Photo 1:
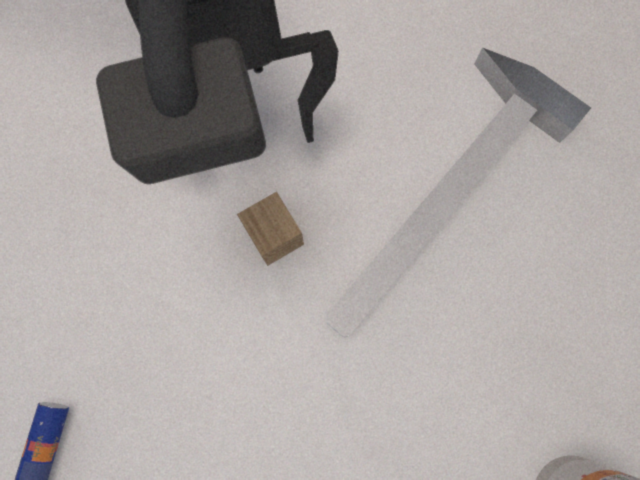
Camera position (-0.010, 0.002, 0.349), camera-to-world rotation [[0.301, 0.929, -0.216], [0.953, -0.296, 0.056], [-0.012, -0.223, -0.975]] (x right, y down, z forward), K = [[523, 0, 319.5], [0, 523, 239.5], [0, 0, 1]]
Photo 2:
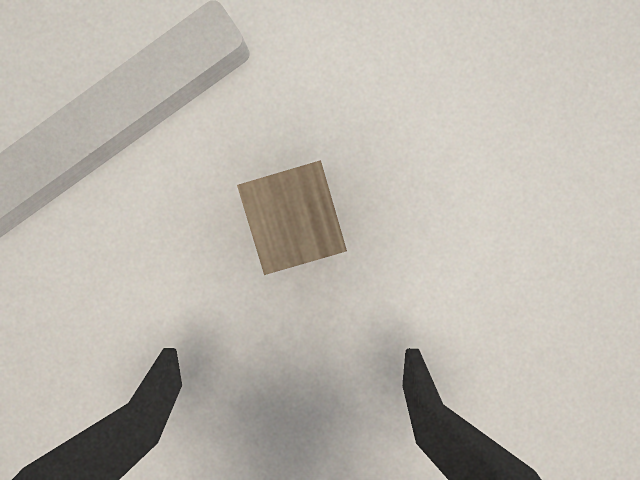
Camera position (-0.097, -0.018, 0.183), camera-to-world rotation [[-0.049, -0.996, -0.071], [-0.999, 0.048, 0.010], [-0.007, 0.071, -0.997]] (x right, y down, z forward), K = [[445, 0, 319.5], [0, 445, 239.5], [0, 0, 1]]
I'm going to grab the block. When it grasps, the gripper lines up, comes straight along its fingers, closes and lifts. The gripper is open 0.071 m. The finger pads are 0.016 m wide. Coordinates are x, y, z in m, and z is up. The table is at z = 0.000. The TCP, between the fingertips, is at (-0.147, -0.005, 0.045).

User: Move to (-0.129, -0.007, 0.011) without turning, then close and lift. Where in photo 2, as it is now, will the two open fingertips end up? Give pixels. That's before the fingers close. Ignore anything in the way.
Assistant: (209, 291) and (390, 291)

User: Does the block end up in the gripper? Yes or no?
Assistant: No

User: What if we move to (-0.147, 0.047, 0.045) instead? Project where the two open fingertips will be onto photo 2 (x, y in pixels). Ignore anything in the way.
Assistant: (17, 375) and (240, 375)

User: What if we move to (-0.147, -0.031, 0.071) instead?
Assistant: (244, 399) and (520, 400)

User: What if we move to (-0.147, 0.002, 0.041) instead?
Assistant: (161, 364) and (379, 365)
